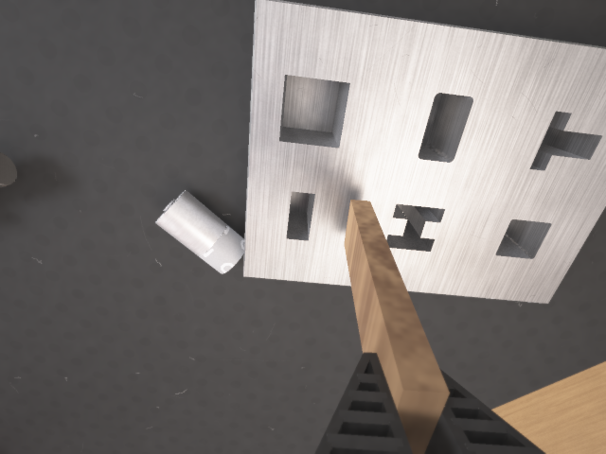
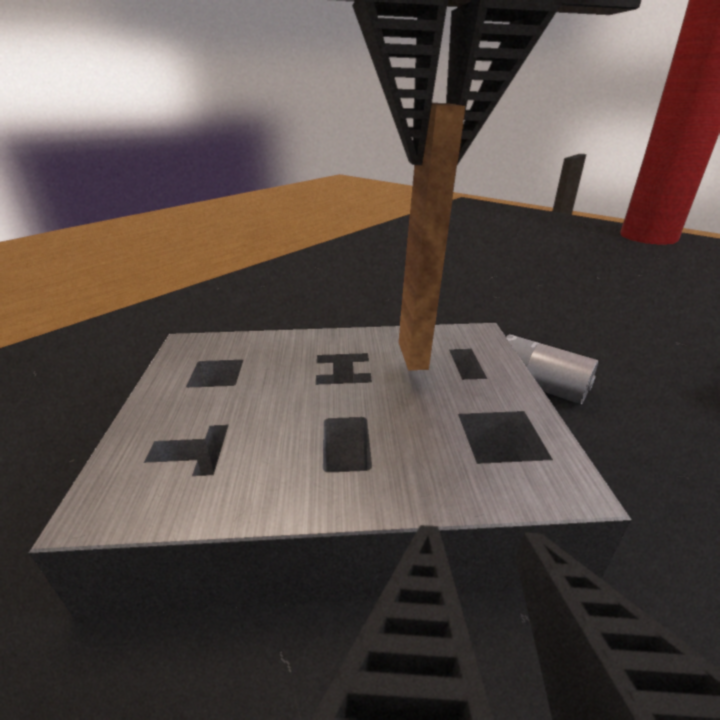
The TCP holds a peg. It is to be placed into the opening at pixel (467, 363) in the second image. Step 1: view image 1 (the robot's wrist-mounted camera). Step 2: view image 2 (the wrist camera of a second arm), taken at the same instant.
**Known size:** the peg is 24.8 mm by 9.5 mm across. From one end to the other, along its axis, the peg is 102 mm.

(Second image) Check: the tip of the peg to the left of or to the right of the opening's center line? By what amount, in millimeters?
left, 25.9 mm

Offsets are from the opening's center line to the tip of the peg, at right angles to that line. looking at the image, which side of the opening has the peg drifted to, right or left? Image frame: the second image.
left

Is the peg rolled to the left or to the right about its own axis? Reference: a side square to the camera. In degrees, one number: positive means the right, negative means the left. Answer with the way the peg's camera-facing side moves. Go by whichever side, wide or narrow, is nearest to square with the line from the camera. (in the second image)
15

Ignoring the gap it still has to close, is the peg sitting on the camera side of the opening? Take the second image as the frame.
Yes

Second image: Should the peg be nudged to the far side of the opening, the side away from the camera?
Yes

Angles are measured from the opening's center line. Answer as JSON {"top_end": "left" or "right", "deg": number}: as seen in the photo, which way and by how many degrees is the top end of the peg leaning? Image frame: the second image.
{"top_end": "right", "deg": 2}

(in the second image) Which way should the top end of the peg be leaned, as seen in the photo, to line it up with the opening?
Left
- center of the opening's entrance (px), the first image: (300, 217)
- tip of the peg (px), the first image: (356, 223)
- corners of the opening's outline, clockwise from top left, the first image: (291, 191), (315, 193), (308, 240), (286, 238)
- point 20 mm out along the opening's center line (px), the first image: (300, 235)
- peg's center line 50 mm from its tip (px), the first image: (373, 284)
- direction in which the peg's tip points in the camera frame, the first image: [0.03, -0.45, 0.89]
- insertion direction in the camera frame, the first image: [-0.01, -0.46, 0.89]
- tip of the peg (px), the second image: (412, 355)
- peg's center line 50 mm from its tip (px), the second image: (424, 251)
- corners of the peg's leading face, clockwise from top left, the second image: (398, 342), (417, 342), (428, 369), (408, 370)
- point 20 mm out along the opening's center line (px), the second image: (472, 327)
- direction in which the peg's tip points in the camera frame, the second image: [-0.03, 0.84, 0.54]
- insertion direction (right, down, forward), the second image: [0.01, 0.84, 0.54]
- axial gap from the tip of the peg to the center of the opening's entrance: 7.9 mm
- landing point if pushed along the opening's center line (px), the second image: (412, 369)
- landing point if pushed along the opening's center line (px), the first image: (354, 216)

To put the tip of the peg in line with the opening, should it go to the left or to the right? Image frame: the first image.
left

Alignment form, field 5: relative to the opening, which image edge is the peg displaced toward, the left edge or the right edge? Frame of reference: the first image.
Right edge
